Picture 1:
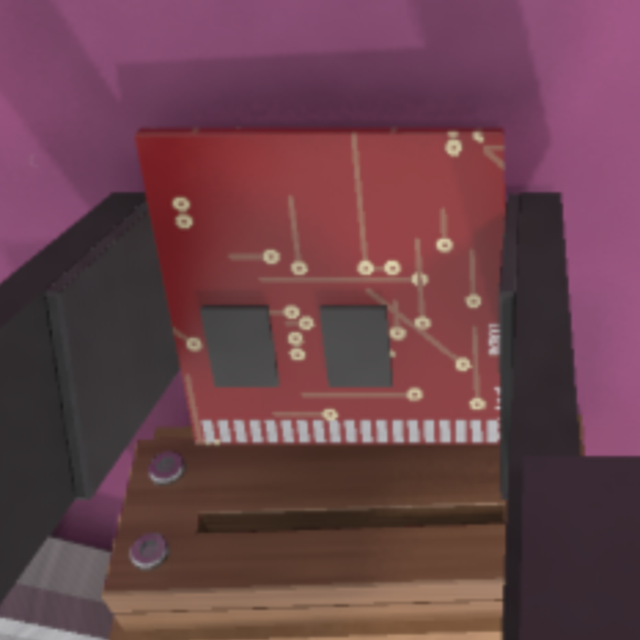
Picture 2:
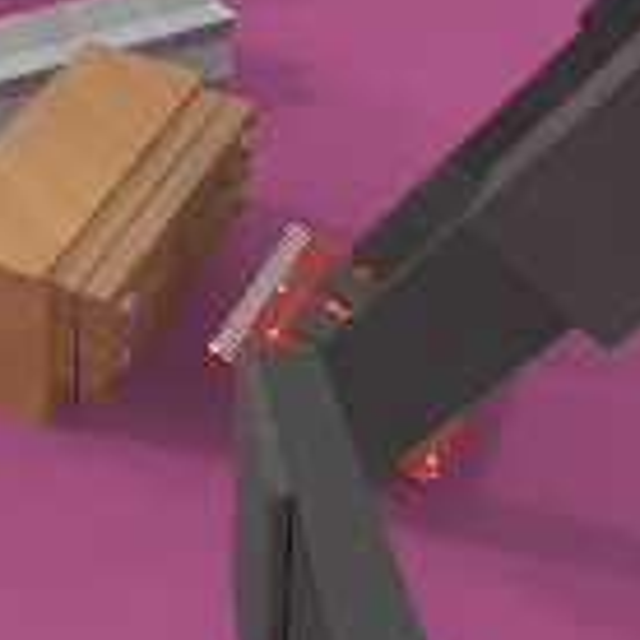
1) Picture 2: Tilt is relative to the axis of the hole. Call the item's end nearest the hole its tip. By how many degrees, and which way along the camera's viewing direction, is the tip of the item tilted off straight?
12° toward the camera
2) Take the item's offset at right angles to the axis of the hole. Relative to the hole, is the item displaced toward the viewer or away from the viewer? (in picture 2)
Away from the viewer
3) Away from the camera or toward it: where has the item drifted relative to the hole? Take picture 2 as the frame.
Away from it
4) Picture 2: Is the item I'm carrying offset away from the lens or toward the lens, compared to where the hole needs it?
It's offset away from the lens.
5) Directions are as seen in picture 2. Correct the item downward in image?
No
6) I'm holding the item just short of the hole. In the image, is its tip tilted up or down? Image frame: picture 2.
Up
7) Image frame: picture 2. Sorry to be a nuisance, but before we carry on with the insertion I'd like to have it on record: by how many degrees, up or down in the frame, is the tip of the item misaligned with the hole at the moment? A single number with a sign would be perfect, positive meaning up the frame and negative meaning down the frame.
+14°
